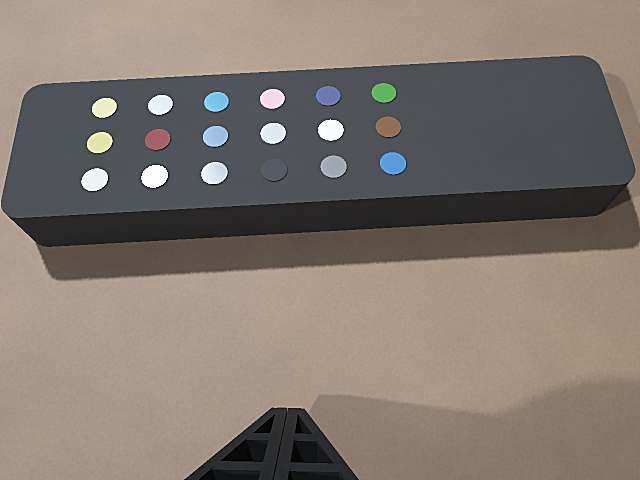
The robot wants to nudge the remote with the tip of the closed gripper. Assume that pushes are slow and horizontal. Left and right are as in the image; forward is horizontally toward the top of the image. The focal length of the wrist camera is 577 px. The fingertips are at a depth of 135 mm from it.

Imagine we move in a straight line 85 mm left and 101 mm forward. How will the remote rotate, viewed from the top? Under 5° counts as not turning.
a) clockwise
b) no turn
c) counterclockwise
a

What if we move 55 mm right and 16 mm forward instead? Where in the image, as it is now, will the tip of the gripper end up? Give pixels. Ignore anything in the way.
(514, 359)

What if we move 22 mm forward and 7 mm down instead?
(291, 342)

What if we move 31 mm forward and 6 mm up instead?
(289, 295)

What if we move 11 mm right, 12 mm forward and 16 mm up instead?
(334, 357)
